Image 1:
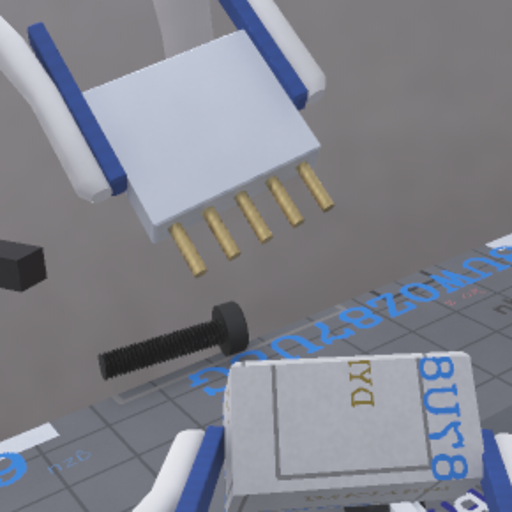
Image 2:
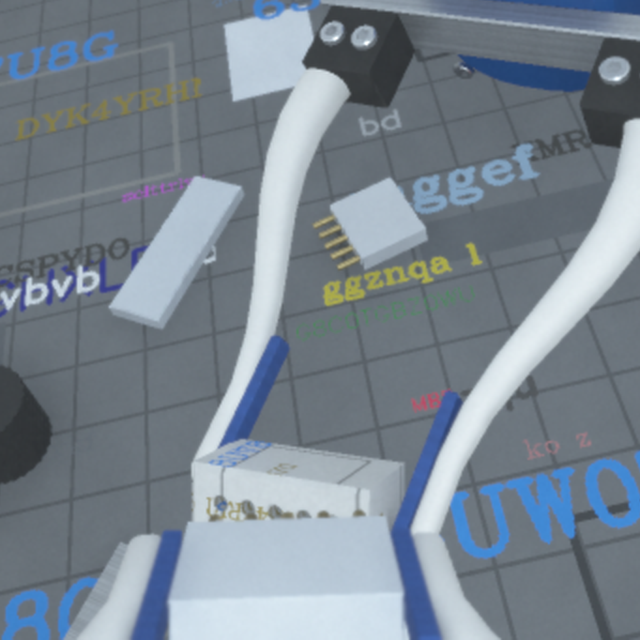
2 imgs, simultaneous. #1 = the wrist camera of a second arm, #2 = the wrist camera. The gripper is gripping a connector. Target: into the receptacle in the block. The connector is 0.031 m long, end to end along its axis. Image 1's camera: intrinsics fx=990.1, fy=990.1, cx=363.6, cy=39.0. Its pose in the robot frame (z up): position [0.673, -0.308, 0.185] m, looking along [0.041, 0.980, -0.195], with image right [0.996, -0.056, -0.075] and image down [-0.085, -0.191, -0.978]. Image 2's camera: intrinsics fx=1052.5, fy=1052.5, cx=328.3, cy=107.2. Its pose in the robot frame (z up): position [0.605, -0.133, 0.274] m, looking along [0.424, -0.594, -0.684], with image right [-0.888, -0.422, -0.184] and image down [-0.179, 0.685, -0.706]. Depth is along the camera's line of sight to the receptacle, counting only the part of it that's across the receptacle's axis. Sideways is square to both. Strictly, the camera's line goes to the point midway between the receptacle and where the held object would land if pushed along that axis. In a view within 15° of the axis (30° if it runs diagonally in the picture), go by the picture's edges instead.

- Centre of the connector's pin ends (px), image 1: (267, 240)
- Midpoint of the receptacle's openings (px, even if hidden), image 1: (346, 367)
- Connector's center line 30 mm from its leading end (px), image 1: (168, 76)
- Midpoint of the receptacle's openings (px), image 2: (274, 514)
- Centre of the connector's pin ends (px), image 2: (287, 518)
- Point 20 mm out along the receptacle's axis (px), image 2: (208, 558)
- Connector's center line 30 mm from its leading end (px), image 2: (287, 619)
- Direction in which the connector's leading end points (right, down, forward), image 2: [-0.04, 0.01, 1.00]
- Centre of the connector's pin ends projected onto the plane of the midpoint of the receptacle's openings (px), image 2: (335, 485)
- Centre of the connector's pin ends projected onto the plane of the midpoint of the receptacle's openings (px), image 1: (272, 358)

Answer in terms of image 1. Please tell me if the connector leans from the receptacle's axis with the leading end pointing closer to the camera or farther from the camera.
Farther

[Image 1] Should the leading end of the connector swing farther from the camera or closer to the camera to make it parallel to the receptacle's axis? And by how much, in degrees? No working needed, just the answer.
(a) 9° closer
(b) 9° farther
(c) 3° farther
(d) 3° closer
d

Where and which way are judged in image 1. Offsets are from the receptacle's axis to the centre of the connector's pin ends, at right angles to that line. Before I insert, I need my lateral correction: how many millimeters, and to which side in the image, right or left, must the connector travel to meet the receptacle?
10 mm, right

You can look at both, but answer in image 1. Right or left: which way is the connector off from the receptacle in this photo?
It's off to the left.

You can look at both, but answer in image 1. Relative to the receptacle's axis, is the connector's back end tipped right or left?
Left

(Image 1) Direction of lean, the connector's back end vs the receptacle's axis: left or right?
Left

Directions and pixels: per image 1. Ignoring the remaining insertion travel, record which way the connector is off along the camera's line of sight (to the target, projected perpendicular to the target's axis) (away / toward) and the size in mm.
Toward, 8 mm

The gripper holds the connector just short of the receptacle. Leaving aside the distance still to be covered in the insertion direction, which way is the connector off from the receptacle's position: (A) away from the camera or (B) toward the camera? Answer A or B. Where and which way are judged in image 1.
B

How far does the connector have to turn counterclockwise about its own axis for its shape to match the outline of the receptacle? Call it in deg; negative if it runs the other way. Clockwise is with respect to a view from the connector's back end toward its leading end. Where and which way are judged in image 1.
-1
